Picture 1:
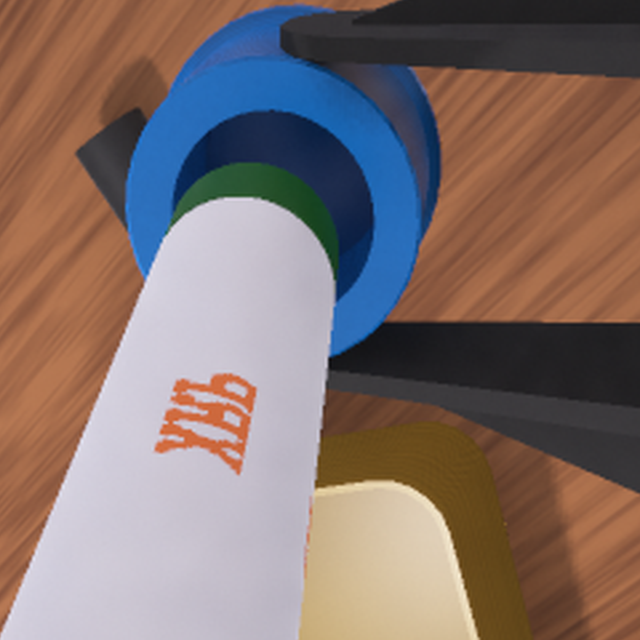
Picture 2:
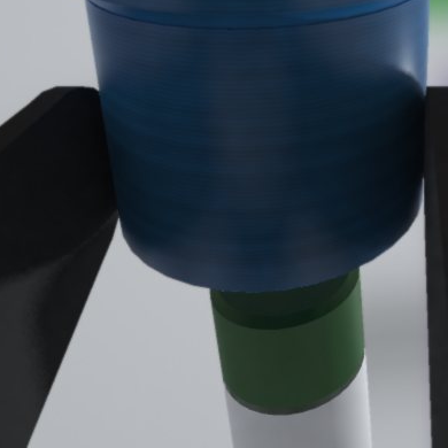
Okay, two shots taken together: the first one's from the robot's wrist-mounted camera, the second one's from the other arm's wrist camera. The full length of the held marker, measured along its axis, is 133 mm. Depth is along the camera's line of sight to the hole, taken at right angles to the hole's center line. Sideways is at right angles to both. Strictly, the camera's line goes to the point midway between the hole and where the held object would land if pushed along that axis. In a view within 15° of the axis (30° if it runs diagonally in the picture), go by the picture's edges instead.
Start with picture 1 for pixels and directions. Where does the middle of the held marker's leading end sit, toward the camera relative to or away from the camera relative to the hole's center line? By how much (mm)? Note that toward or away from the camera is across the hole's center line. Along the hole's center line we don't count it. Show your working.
Picture 1: leading end at (254, 249), hole at (273, 220)
Picture 2: leading end at (285, 268), hole at (277, 190)
Let g be the gap along the axis, d the offset away from picture 1's camera, and s the offset to the right in picture 1
s ≈ -0.4 mm
In picture 1 it looks 3.6 mm out along the axis: 0.26 g + 0.97 d = 3.6
In picture 2 it looks 9.6 mm out along the axis: 0.84 g - 0.17 d + 0.52 s = 9.6
Solving: g = 11.8 mm, d = 0.6 mm
So: 0.6 mm away
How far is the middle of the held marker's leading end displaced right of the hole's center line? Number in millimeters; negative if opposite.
-0.4
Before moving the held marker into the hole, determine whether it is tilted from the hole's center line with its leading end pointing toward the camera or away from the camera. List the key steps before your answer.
If it were straight, the held marker would be seen about 16° from end-on
It's seen about 18° from end-on
Its back end leans 18 - 16 = 2° away from the camera, so its leading end points toward the camera
So: toward
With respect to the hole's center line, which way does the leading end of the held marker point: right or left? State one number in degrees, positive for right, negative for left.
-4
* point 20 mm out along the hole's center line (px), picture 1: (250, 267)
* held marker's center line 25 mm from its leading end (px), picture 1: (233, 332)
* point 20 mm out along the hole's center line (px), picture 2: (285, 323)
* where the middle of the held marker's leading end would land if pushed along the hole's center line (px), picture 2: (280, 186)
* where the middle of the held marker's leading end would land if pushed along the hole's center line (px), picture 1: (267, 222)
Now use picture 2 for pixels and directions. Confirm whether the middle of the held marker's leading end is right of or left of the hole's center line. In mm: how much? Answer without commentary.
0.4 mm right
